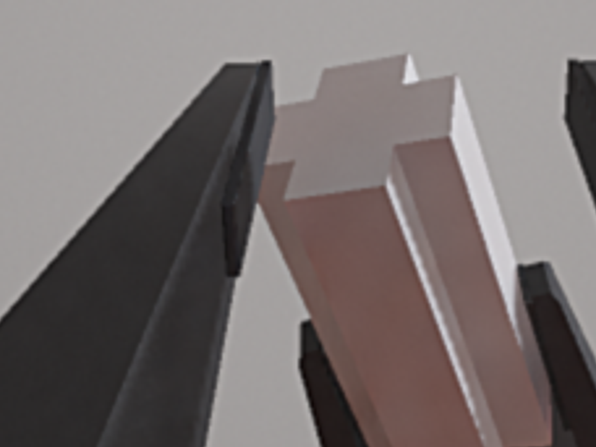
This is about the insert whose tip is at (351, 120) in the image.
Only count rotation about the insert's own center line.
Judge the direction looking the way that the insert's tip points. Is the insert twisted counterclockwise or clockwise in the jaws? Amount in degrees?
counterclockwise, 10°
